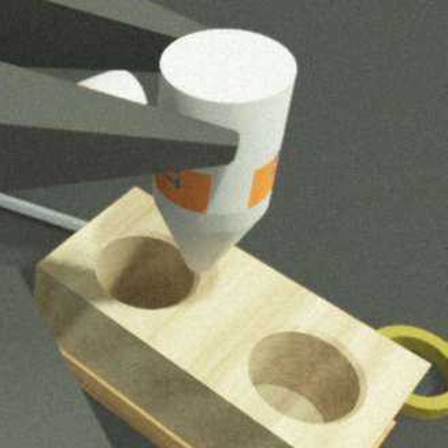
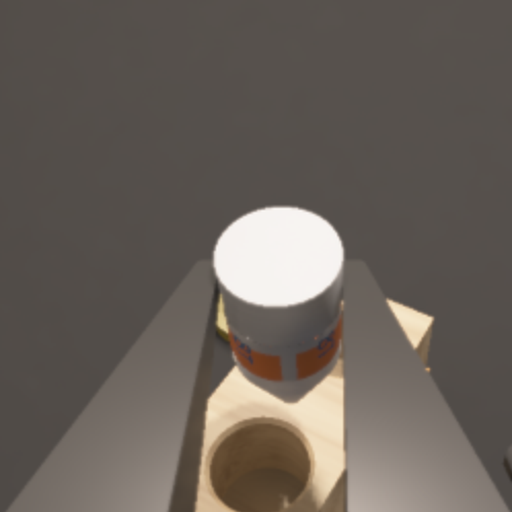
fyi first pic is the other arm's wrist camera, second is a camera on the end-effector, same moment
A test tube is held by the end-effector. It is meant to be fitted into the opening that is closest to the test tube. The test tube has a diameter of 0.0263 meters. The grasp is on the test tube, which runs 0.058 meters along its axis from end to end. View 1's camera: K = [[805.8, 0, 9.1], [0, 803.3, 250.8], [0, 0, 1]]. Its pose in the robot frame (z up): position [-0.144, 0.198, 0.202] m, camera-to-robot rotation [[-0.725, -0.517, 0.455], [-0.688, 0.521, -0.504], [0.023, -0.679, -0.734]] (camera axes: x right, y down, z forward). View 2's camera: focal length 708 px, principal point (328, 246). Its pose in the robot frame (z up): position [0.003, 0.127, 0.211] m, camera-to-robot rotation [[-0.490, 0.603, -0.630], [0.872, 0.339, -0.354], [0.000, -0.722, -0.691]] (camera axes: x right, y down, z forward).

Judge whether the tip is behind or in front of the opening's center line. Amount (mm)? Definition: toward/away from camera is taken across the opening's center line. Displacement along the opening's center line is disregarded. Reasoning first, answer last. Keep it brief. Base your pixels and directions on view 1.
View 1: tip at (199, 263), opening at (145, 268)
View 2: tip at (291, 393), opening at (259, 464)
Let g be the gap along the axis, d the offset away from view 1's camera, and s the offset to the right in view 1
s ≈ 13.3 mm
In view 1 it looks 4.1 mm out along the axis: 0.68 g + 0.73 d - 0.03 s = 4.1
In view 2 it looks 10.8 mm across the axis (right is positive): -0.97 d + 0.26 s = 10.8
Solving: g = 14.7 mm, d = -7.6 mm
Answer: 7.6 mm in front
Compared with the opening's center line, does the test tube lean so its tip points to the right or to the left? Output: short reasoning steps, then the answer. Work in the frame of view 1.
Tip at (199, 263)
50 mm back along its center line: (222, 98)
If it were straight, that would be at (247, 102)
The difference has a component of 24.9 px to the left
At about 4.95 px/mm, that's 24.9 / 4.95 = 5.0 mm
Its tail end leans asin(5.0 / 50) = 6° that way, so its tip points to the right
Answer: right
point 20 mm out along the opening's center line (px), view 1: (157, 216)
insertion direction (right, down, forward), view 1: [-0.02, 0.68, 0.73]
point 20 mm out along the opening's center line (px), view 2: (254, 424)
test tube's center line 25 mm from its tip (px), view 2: (286, 342)
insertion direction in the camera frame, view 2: [0.00, 0.72, 0.69]
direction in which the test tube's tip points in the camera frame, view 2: [0.00, 0.65, 0.76]
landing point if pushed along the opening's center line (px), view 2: (293, 423)
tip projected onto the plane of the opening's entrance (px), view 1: (188, 300)
